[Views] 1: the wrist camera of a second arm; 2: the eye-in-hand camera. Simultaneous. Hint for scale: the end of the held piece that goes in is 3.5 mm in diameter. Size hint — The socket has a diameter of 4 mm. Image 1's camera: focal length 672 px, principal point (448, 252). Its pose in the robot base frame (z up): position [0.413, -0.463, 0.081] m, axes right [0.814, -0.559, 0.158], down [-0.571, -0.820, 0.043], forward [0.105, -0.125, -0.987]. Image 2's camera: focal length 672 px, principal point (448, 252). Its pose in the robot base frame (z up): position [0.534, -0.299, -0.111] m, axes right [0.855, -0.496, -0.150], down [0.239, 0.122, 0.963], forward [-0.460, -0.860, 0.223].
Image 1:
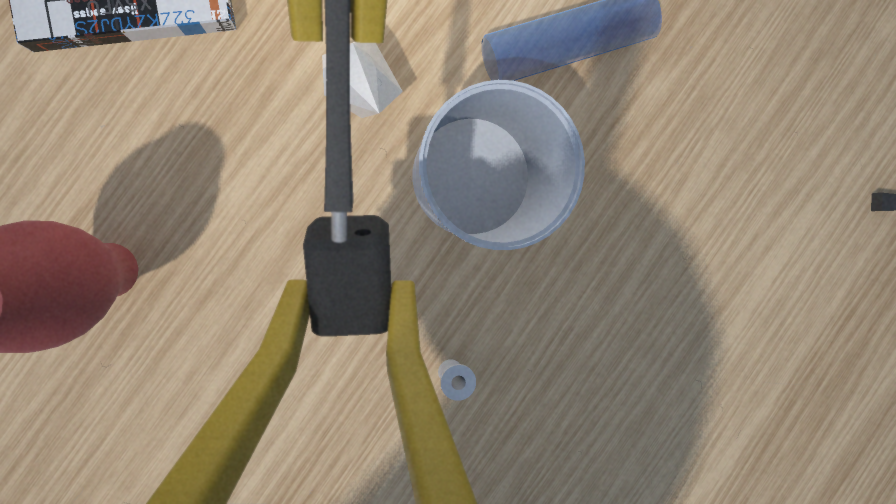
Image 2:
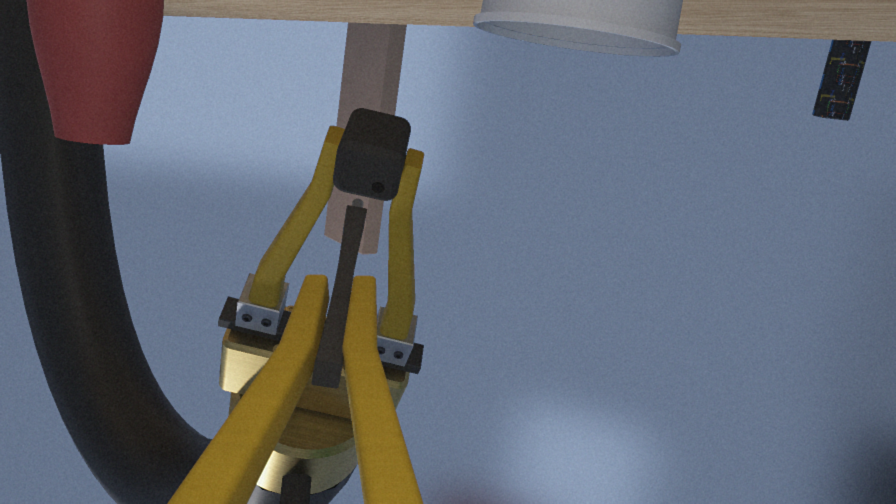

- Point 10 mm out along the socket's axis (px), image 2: (373, 205)
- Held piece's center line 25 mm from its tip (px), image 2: (349, 250)
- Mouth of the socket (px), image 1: (362, 232)
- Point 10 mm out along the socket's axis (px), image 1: (360, 193)
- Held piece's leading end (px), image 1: (339, 239)
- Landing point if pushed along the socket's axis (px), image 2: (358, 201)
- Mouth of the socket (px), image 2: (378, 187)
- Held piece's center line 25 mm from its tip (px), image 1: (338, 132)

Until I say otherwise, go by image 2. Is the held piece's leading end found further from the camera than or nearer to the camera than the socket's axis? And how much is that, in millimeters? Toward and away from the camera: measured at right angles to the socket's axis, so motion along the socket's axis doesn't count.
Further, 6.6 mm

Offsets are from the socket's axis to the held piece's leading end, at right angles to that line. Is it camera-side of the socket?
No.
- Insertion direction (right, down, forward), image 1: [0.00, 0.90, 0.44]
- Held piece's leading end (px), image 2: (357, 203)
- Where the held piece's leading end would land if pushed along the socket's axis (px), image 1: (339, 244)

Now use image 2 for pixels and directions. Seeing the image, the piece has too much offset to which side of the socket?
The left

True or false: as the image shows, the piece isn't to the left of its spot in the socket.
False
